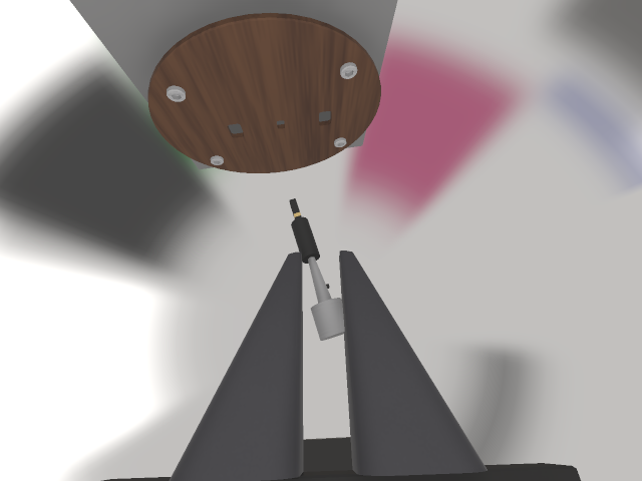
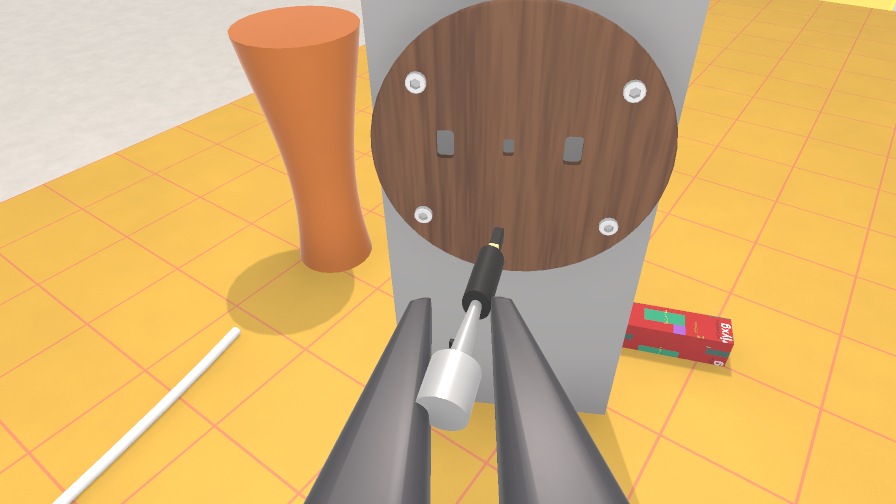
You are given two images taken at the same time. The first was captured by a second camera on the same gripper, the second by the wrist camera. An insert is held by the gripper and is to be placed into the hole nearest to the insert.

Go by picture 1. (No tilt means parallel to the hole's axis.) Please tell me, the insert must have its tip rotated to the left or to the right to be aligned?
To the right.

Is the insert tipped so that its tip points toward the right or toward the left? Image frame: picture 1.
Its tip points toward the left.

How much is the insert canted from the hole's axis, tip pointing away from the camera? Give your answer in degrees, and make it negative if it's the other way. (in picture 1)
6

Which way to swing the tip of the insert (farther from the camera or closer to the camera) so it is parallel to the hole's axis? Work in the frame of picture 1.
closer

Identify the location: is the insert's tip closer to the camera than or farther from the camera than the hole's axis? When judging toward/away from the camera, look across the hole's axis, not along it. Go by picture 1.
closer
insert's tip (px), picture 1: [292, 201]
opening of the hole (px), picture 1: [280, 124]
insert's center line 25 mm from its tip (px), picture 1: [312, 262]
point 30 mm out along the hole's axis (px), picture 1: [291, 190]
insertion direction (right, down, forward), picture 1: [-0.17, -0.95, 0.25]
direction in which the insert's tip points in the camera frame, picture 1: [-0.31, -0.89, 0.34]
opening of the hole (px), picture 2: [508, 147]
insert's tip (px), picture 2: [499, 234]
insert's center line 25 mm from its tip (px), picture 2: [474, 310]
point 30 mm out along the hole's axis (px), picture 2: [501, 206]
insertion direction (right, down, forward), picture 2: [0.13, -0.63, 0.77]
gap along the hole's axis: 36 mm
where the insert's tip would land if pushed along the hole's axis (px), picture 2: [507, 159]
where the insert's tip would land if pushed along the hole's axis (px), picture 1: [279, 118]
